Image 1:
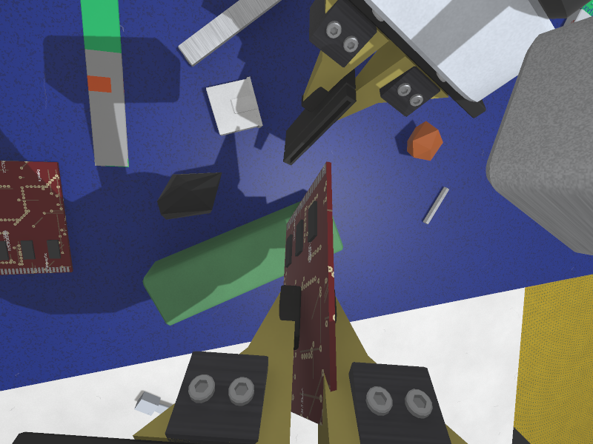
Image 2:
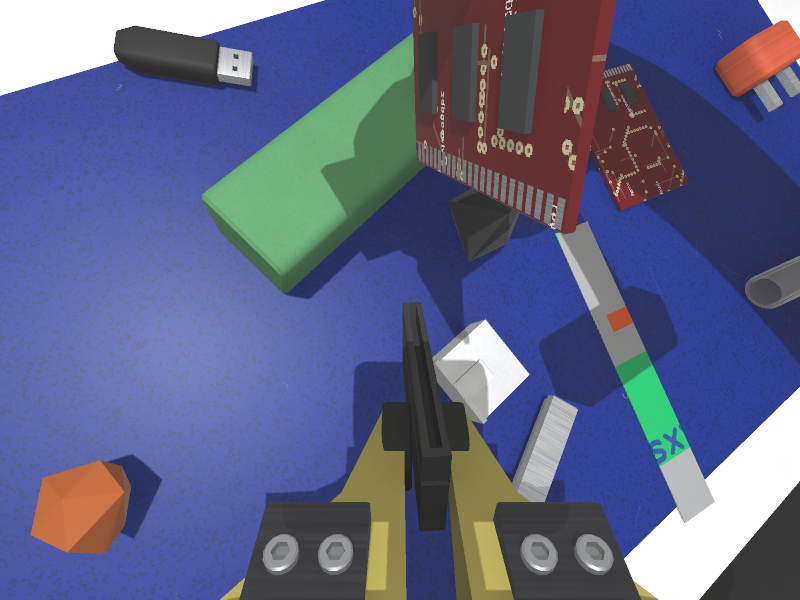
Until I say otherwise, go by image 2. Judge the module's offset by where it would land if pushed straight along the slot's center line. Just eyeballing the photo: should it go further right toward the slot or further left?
It should go further left.

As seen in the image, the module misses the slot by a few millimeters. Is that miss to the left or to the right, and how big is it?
To the right, 7.7 mm

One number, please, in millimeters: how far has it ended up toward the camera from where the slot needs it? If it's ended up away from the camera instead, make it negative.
+4.0 mm

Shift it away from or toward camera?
Away

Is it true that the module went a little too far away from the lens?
No

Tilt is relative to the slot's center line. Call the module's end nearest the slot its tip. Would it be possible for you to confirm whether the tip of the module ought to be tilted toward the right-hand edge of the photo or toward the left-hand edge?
It ought to be tilted toward the left-hand edge.

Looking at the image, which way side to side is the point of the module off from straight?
Right
